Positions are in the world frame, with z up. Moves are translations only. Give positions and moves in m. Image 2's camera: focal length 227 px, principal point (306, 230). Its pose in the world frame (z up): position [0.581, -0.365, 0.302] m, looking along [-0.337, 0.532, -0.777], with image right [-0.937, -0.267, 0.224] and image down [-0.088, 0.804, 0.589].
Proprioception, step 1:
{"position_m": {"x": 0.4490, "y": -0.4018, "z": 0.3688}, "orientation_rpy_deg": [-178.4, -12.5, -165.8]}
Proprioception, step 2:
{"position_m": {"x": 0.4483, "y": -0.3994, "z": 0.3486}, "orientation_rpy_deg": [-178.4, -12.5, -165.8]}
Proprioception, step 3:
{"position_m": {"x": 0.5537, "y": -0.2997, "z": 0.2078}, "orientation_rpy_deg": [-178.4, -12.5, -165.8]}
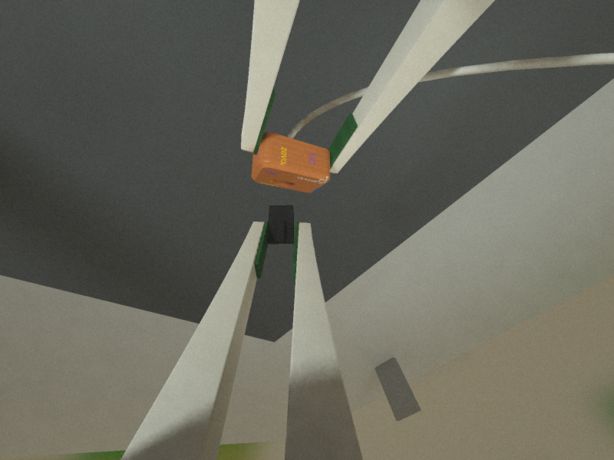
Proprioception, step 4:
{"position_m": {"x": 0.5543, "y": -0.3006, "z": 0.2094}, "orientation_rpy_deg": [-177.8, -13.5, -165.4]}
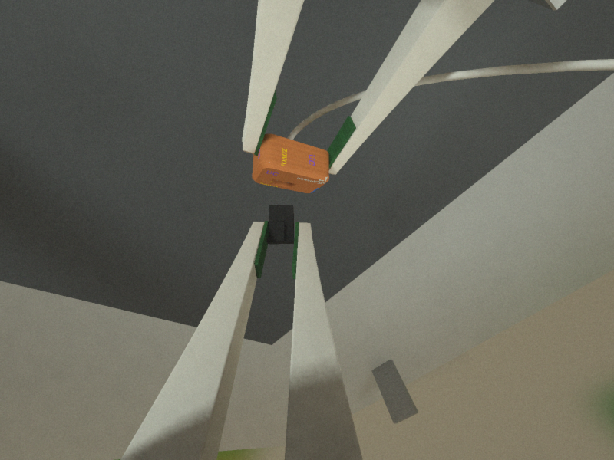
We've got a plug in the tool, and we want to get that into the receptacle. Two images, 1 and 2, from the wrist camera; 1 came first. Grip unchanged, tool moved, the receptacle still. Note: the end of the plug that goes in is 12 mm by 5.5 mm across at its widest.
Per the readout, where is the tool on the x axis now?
0.5543 m
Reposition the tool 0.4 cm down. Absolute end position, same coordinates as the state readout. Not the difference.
{"x": 0.5543, "y": -0.3006, "z": 0.2054}
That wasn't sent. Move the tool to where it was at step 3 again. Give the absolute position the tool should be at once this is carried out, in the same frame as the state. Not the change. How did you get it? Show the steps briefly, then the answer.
Now at {"x": 0.5543, "y": -0.3006, "z": 0.2094}
Move by {"x": -0.0006, "y": 0.0009, "z": -0.0016}
x: 0.5543 - 0.0006 = 0.5537
y: -0.3006 + 0.0009 = -0.2997
z: 0.2094 - 0.0016 = 0.2078
Answer: {"x": 0.5537, "y": -0.2997, "z": 0.2078}
